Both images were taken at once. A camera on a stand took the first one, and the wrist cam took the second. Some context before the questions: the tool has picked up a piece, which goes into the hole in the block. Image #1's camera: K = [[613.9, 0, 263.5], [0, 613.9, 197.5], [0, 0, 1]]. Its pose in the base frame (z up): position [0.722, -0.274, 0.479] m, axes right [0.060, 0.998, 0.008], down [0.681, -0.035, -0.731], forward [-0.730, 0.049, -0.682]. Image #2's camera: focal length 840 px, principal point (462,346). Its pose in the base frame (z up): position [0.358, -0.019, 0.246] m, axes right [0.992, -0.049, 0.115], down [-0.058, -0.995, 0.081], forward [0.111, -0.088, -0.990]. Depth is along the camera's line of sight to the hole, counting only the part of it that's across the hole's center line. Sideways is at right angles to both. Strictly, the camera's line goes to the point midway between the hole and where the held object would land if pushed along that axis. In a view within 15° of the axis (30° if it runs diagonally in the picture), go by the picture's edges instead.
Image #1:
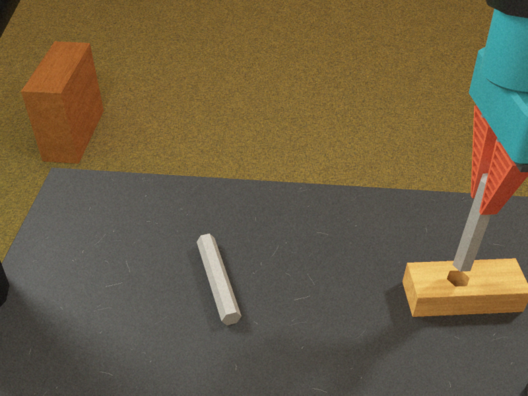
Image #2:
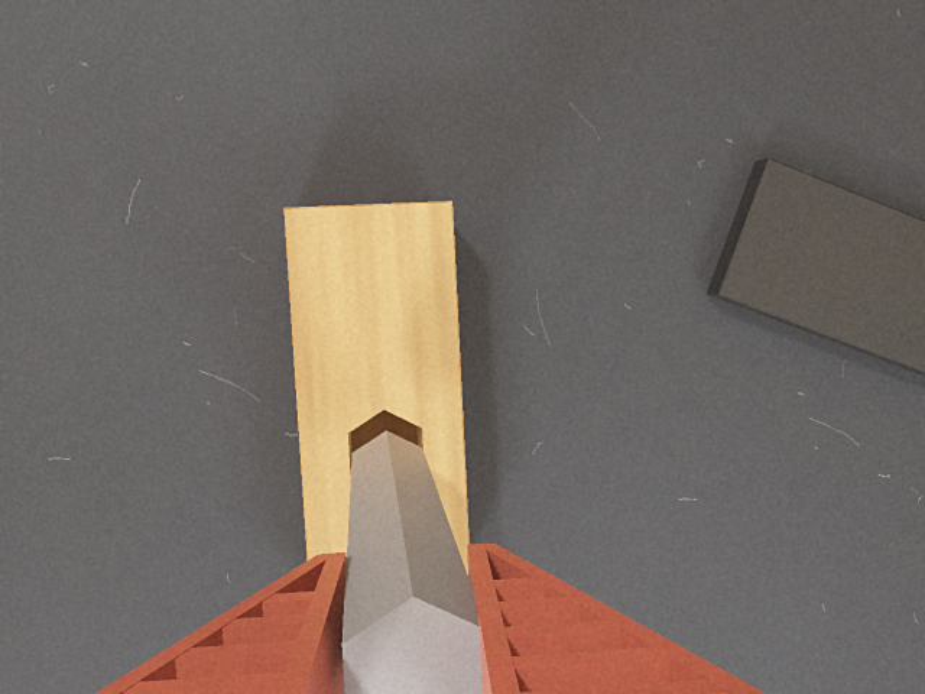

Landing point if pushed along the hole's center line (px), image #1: (457,278)
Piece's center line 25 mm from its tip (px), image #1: (468,246)
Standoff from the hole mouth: 0.0199 m
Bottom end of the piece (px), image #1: (462,264)
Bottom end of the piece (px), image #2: (388,470)
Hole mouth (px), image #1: (458,278)
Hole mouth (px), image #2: (386,451)

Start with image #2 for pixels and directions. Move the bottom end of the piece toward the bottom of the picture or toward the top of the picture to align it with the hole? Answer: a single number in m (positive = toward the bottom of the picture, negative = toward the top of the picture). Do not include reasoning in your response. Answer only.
-0.0004

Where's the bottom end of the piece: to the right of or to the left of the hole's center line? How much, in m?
0.0000 m

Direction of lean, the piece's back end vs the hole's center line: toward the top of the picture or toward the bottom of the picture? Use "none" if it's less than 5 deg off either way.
none
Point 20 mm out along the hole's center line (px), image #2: (388,468)
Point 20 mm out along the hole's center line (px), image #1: (463,264)
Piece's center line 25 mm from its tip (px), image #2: (392,497)
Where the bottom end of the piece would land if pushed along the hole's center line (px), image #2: (386,453)

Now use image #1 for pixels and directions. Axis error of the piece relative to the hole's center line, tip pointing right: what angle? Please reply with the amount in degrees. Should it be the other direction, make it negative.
0

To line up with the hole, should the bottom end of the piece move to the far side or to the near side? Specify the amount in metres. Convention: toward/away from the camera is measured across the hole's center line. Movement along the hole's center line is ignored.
0.0002 m to the far side
